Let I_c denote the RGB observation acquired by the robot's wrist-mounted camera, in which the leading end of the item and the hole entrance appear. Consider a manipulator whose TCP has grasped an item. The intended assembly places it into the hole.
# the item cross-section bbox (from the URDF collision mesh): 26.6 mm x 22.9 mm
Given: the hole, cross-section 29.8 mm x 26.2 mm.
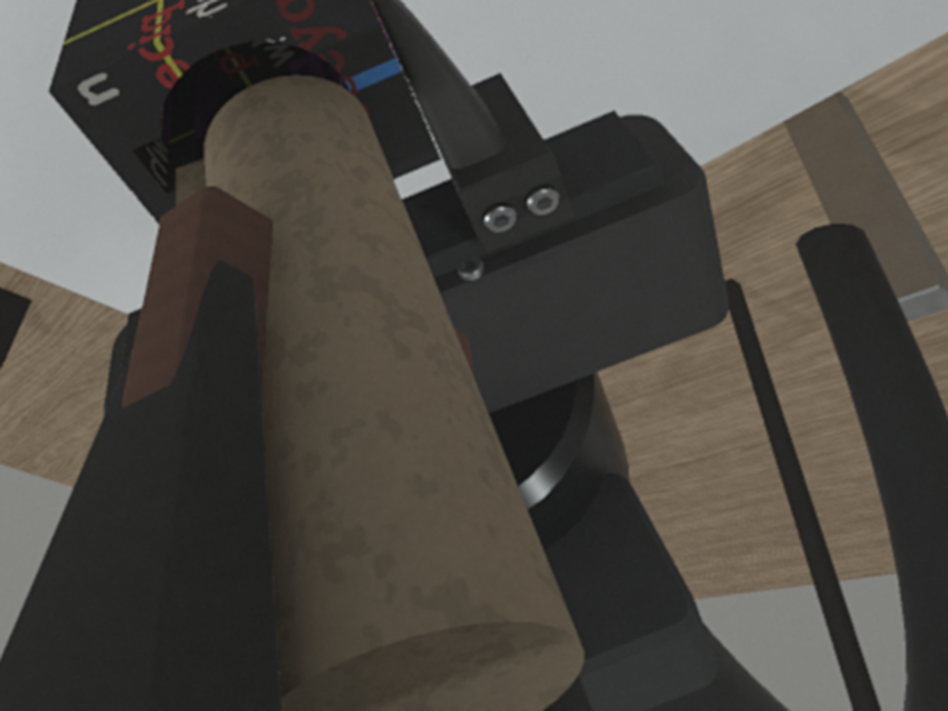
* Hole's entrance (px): x=259, y=124
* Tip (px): x=289, y=147
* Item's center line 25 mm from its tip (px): x=322, y=288
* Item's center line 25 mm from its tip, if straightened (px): x=313, y=293
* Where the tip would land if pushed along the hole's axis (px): x=288, y=139
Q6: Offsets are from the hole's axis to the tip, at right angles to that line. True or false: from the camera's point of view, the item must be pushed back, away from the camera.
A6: False
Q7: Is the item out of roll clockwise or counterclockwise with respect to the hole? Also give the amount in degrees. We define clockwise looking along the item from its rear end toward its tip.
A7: 7 degrees clockwise
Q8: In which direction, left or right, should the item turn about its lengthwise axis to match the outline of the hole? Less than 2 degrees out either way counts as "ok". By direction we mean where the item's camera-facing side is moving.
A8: Left
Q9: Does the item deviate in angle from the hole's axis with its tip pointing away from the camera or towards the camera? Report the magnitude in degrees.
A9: 1 degree away
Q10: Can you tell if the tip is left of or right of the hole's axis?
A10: Right
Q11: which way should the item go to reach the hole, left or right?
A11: left
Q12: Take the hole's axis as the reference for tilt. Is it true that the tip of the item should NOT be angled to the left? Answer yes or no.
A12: yes
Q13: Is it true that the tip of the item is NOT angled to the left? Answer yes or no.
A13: no
